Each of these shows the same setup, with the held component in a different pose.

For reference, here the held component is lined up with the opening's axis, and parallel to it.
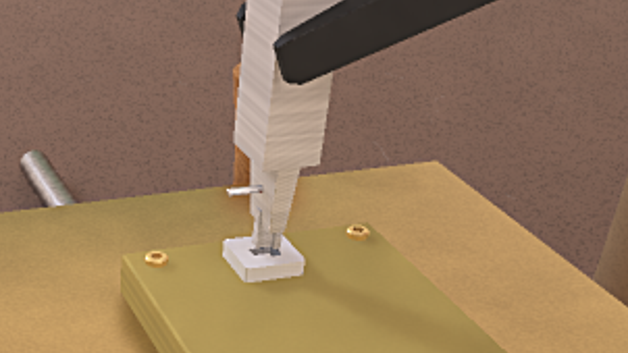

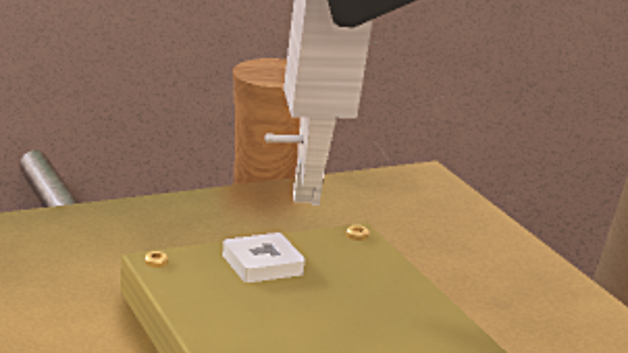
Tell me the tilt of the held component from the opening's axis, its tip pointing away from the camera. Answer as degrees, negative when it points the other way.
0
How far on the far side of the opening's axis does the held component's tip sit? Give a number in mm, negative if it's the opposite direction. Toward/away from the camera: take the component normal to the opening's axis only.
-1.2

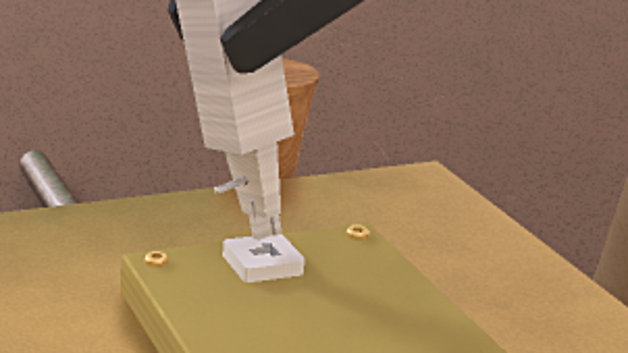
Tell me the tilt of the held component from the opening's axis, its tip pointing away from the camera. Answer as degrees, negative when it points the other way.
-8
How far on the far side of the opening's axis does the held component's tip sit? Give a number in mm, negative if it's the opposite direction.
0.0

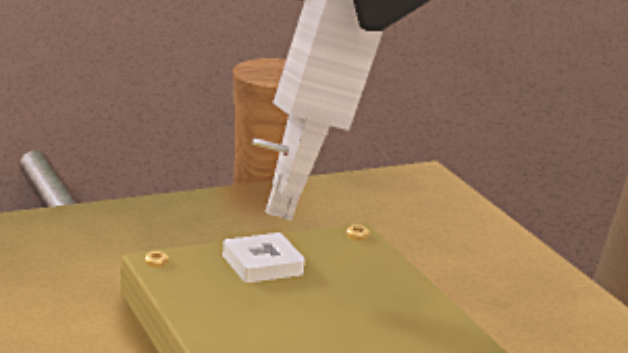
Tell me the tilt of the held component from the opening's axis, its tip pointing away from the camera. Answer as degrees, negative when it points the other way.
-15
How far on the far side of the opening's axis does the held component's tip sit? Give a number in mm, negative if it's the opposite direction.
-3.0

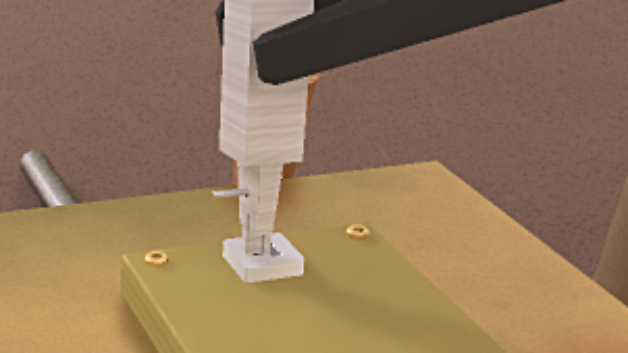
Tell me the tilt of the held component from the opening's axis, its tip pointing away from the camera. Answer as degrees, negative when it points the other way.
-10
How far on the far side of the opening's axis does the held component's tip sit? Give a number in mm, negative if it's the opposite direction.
-2.3
